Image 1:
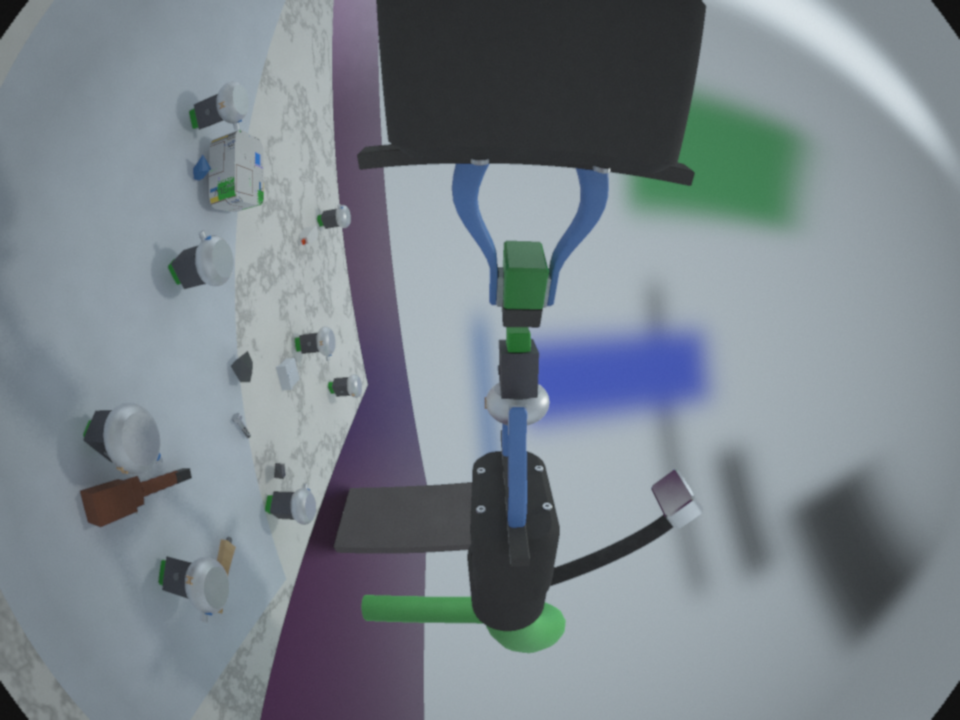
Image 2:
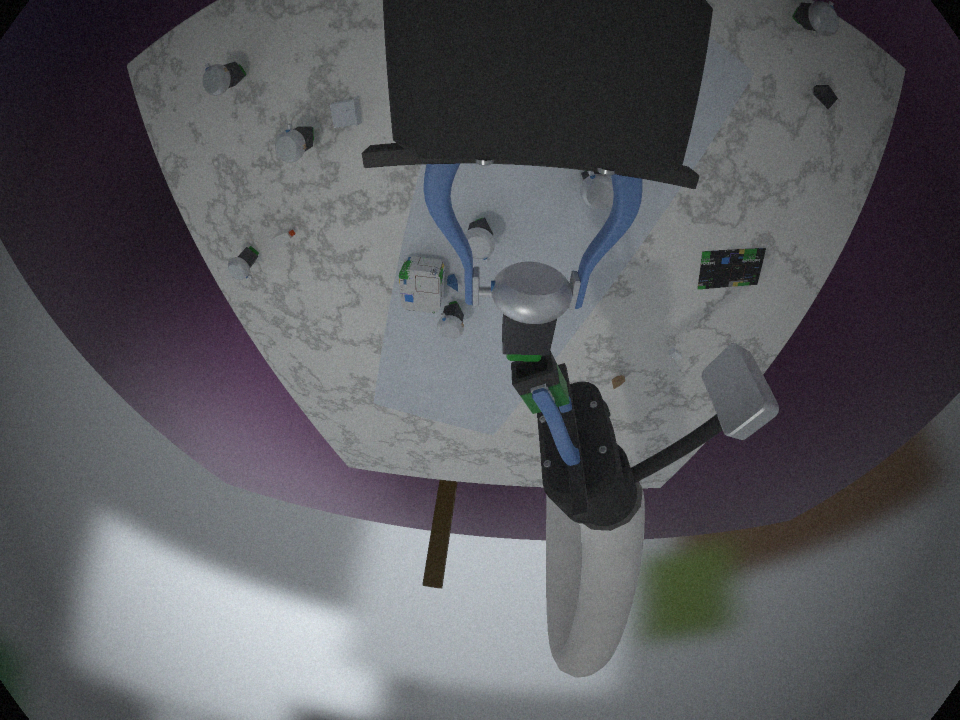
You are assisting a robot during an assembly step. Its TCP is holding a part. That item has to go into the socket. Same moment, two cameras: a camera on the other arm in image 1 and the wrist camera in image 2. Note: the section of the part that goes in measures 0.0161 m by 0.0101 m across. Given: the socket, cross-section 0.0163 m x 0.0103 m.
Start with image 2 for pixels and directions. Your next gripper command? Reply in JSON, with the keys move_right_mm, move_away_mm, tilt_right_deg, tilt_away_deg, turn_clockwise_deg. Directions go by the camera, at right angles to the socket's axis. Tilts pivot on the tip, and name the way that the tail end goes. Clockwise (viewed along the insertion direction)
{"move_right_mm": 0.0, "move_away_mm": 0.0, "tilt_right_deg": -26, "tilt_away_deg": 12, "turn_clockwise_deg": -1}
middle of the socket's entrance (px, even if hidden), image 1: (519, 310)
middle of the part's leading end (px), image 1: (517, 328)
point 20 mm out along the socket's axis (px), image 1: (516, 343)
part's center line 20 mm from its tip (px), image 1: (517, 369)
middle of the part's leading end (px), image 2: (523, 353)
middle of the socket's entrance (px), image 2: (531, 366)
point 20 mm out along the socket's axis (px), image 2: (515, 340)
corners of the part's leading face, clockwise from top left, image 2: (506, 345), (538, 346), (540, 361), (507, 360)
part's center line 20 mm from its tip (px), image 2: (527, 322)
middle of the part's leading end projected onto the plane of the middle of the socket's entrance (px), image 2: (531, 366)
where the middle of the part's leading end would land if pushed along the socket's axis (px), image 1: (519, 310)
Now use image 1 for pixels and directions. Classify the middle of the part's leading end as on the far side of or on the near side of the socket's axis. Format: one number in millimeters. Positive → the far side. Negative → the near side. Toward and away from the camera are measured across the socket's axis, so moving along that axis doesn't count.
0
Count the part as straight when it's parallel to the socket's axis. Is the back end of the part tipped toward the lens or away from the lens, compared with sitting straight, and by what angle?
Toward the lens, 27°
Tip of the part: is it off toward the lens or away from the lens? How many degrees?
Away from the lens, 27°
